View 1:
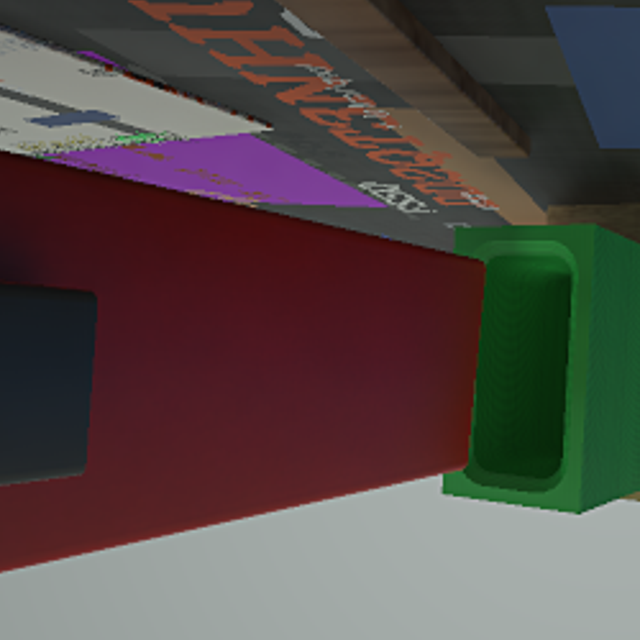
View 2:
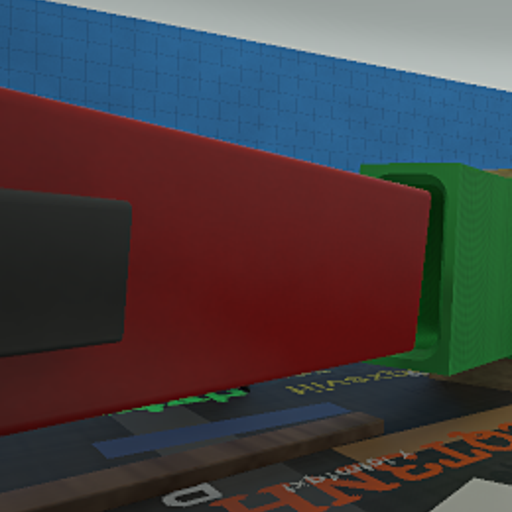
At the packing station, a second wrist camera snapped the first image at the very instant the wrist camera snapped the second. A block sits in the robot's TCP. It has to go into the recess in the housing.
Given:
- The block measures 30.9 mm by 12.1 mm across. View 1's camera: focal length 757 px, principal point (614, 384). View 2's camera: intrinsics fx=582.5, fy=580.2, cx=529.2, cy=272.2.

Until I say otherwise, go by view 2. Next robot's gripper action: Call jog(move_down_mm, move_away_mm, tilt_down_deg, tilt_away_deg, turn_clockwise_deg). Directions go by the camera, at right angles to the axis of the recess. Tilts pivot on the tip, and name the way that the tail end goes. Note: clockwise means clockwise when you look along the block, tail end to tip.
jog(-0.5, 6.0, 1, 0, -4)
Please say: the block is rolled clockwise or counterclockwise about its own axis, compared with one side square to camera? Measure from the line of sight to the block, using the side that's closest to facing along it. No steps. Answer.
clockwise
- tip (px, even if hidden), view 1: (445, 362)
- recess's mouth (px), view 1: (514, 365)
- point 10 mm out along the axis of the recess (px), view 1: (479, 364)
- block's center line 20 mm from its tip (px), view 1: (349, 361)
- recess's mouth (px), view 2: (402, 266)
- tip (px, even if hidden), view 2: (398, 268)
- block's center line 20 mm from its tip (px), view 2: (325, 267)
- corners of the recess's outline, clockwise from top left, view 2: (375, 183), (440, 183), (431, 352), (367, 343)
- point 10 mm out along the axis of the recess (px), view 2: (372, 266)
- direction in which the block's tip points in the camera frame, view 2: [0.39, 0.00, 0.92]
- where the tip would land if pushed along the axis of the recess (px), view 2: (426, 268)
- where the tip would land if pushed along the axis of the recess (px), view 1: (482, 363)
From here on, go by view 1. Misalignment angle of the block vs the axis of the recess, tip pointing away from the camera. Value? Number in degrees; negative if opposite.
0
